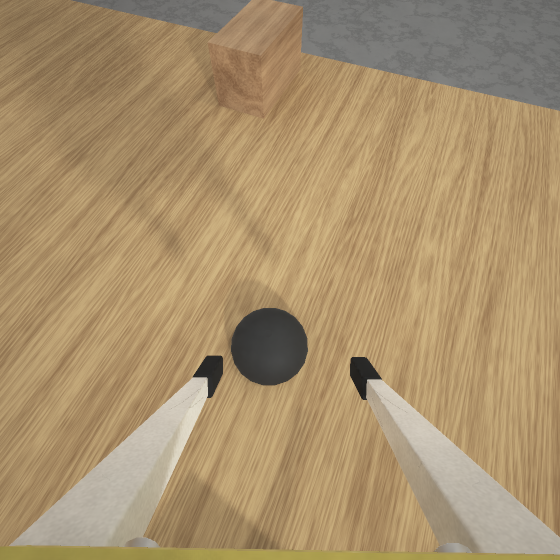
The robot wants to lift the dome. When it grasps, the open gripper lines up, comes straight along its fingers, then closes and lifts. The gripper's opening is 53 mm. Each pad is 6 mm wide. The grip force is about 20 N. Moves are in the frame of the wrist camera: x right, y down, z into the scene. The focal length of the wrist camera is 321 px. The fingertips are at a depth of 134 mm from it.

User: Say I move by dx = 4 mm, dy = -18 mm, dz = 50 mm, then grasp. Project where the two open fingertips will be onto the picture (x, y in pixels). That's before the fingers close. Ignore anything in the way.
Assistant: (245, 311) and (337, 312)

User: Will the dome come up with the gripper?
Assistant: No

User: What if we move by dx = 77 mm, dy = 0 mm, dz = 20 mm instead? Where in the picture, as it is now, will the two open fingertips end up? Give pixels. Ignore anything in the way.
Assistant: (390, 354) and (501, 355)

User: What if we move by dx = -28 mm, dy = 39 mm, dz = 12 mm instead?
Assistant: (166, 444) and (282, 446)
